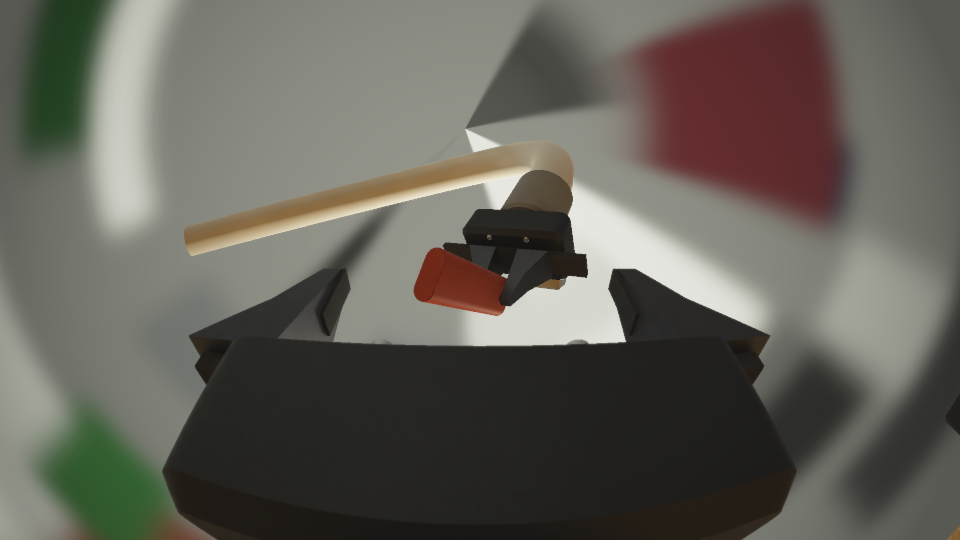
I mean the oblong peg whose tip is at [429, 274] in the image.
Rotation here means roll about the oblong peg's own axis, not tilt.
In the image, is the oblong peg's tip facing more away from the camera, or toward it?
Toward
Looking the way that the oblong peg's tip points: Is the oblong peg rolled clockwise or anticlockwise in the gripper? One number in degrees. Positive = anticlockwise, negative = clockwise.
12
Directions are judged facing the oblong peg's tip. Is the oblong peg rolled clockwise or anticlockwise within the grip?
Clockwise
